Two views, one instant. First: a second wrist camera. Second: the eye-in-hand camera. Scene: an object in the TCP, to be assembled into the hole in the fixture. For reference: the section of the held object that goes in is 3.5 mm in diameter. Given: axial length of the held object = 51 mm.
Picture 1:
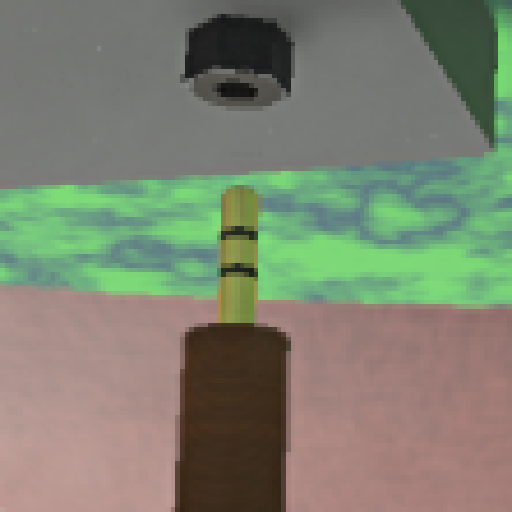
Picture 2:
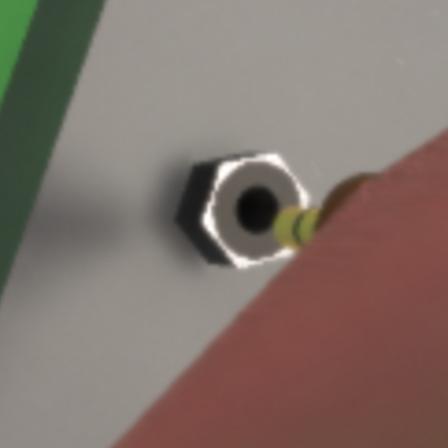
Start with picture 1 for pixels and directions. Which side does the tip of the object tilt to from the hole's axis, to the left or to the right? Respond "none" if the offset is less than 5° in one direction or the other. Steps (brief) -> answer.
Tip at (240, 190)
20 mm back along its center line: (233, 404)
If it were straight, that would be at (220, 406)
The difference has a component of 12.5 px to the right
At about 11.68 px/mm, that's 12.5 / 11.68 = 1.1 mm
Its rear end leans asin(1.1 / 20) = 3° that way, so its tip points to the left
So: none
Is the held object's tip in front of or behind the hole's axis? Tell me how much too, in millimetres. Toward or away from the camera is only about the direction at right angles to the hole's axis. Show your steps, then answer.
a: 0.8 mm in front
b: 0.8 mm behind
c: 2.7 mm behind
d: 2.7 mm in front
Picture 1: tip at (240, 190), hole at (236, 90)
Picture 2: tip at (290, 228), hole at (257, 209)
Let g be the gap along the axis, d the offset away from picture 1's camera, and s the offset to the right in picture 1
s ≈ 1.2 mm
In picture 1 it looks 9.1 mm out along the axis: 0.92 g + 0.4 d = 9.1
In picture 2 it looks 1.3 mm across the axis (down is positive): -0.77 d - 0.64 s = 1.3
Solving: g = 11.1 mm, d = -2.7 mm
So: d
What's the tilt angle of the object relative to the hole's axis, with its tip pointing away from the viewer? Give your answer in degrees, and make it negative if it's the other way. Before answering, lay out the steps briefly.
If it were straight, the object would be seen about 70° from end-on
It's seen about 68° from end-on
Its rear end leans 70 - 68 = 2° toward the viewer, so its tip points away from the viewer
So: 2
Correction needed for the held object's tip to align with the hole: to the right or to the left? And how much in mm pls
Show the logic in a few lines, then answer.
Tip at (240, 190), hole at (236, 90)
Gap along the axis ≈ 11.1 mm
Pushed straight in, it lands at (250, 79)
Its miss has a component of 13.1 px to the right
Scale that way ≈ 10.56 px/mm
Offset = 13.1 / 10.56 = 1.2 mm
So: left, 1.2 mm
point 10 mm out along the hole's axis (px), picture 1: (227, 188)
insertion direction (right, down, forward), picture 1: [0.10, -0.87, 0.49]
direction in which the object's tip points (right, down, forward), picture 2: [-0.53, 0.07, 0.84]
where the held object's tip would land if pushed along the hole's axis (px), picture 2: (227, 224)
